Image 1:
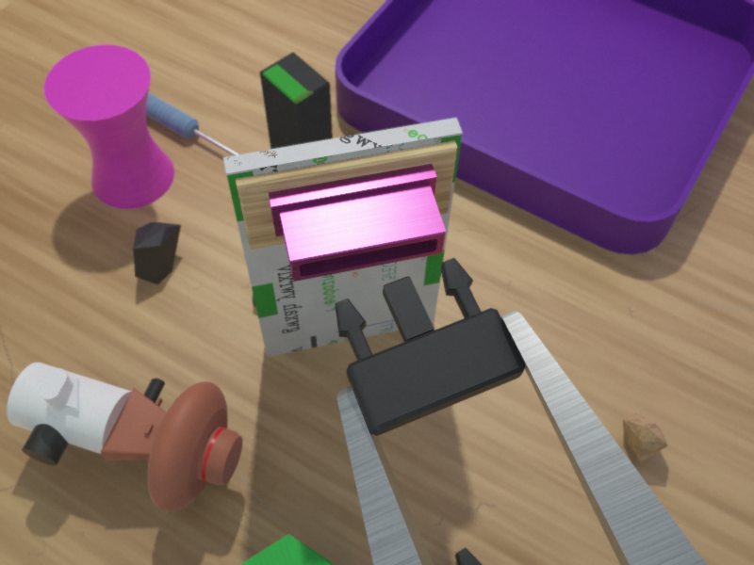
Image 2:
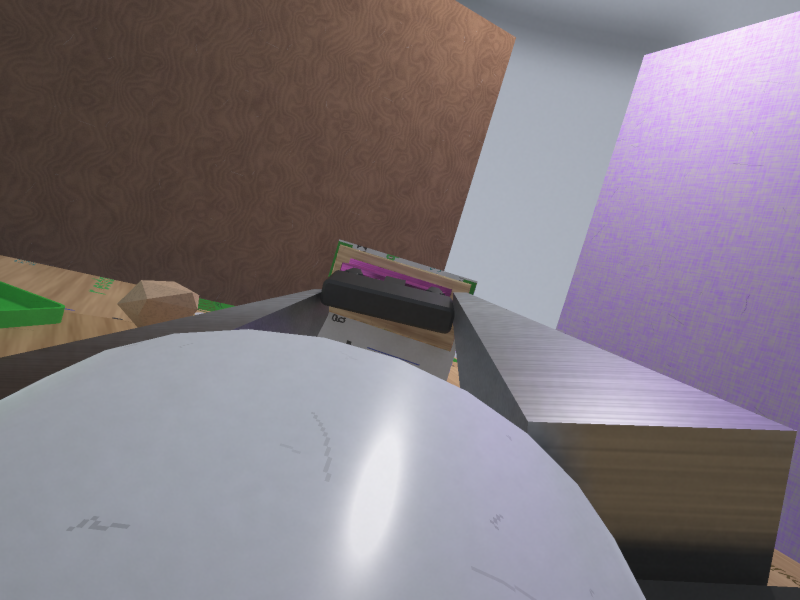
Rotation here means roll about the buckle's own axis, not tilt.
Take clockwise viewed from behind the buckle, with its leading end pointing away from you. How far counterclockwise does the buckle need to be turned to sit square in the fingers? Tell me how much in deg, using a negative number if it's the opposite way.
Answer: 12

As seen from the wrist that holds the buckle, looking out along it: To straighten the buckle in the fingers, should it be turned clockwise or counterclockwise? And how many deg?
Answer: counterclockwise, 12 degrees

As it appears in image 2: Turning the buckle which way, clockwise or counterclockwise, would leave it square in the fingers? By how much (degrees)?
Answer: counterclockwise, 12 degrees

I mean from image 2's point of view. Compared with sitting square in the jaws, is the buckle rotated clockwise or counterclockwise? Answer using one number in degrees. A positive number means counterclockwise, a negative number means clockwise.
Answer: -12
